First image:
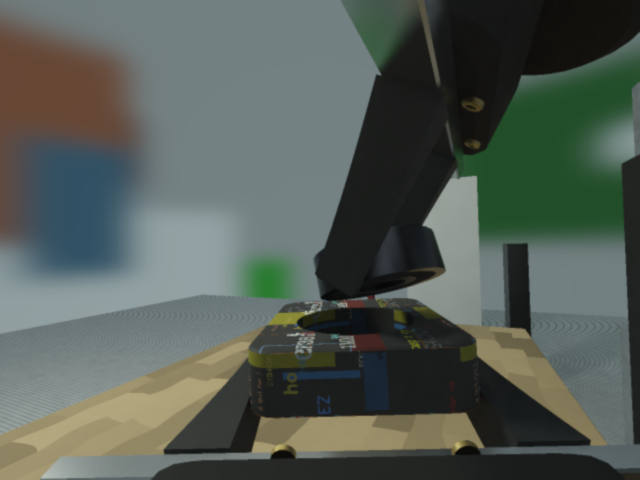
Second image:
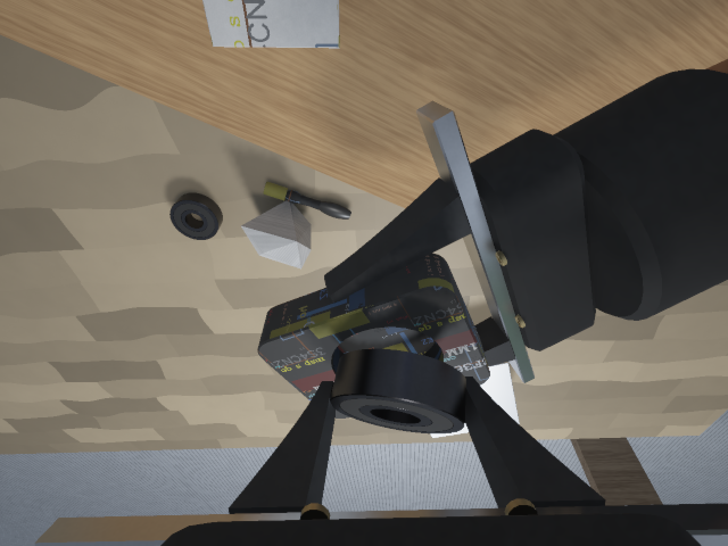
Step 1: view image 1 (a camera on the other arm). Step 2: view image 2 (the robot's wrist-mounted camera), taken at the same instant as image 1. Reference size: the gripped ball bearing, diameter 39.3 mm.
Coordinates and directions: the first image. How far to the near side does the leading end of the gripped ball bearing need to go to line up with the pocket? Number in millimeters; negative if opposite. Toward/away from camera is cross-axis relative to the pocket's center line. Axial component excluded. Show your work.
The first image: leading end at (381, 286), pocket at (355, 318)
The second image: leading end at (400, 374), pocket at (387, 363)
Let g be the gap along the axis, d the offset away from the first image's camera, and s the offset to the right in the first image
s ≈ 9.1 mm
In the first image it looks 9.6 mm out along the axis: 0.98 g + 0.22 d - 0.01 s = 9.6
In the second image it looks 3.9 mm across the axis (right is positive): -0.96 d - 0.28 s = 3.9
Solving: g = 11.4 mm, d = -6.7 mm
=> -6.7
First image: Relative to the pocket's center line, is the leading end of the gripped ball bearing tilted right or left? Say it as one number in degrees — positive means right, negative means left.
+10
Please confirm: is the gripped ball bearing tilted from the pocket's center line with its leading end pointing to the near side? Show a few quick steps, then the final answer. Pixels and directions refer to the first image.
If it were straight, the gripped ball bearing would be seen about 83° from end-on
It's seen about 98° from end-on
Its back end leans 98 - 83 = 15° to the far side, so its leading end points to the near side
=> Yes
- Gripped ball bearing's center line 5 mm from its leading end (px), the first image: (377, 270)
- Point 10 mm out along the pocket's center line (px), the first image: (353, 288)
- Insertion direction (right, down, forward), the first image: [0.05, 1.00, -0.02]
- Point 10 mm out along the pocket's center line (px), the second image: (388, 389)
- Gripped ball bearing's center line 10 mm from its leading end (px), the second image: (396, 407)
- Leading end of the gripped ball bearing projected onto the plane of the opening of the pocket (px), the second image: (397, 344)
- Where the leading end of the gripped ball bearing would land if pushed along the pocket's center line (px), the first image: (383, 322)
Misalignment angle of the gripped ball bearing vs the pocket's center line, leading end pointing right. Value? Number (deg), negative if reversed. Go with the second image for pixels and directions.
+12
